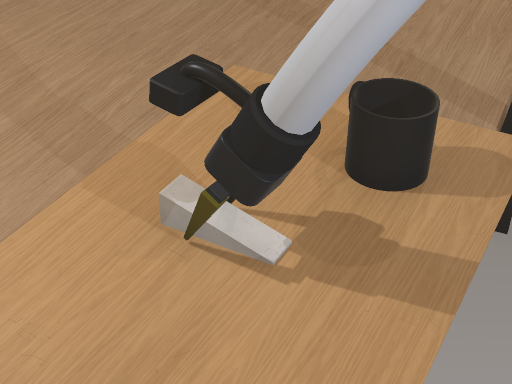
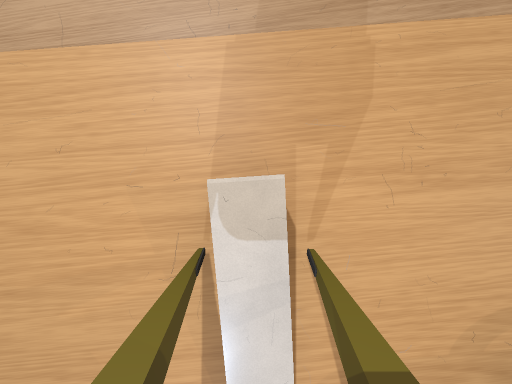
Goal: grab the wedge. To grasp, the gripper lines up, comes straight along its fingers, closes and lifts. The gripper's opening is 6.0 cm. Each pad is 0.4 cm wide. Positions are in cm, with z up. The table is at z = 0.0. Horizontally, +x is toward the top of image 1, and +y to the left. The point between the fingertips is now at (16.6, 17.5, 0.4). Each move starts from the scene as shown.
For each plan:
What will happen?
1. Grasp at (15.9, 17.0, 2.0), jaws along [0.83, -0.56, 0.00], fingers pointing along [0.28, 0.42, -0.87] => It's held firmly, and lifts cleanly.
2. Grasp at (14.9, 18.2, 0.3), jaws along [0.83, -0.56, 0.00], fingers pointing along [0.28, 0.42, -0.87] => A finger hits the wedge on the way in.
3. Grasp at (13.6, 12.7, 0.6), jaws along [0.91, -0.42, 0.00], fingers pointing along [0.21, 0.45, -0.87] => It's held firmly, and lifts cleanly.
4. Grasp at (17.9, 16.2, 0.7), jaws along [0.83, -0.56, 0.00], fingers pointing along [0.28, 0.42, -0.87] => A finger hits the wedge on the way in.
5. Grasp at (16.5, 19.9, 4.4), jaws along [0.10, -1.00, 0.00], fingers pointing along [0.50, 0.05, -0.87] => The fingers miss it, and close on air.
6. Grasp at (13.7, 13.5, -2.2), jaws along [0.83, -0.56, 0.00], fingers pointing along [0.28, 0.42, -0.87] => A finger hits the table on the way in.
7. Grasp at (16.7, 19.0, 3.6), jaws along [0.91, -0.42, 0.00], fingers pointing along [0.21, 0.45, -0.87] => The fingers miss it, and close on air.
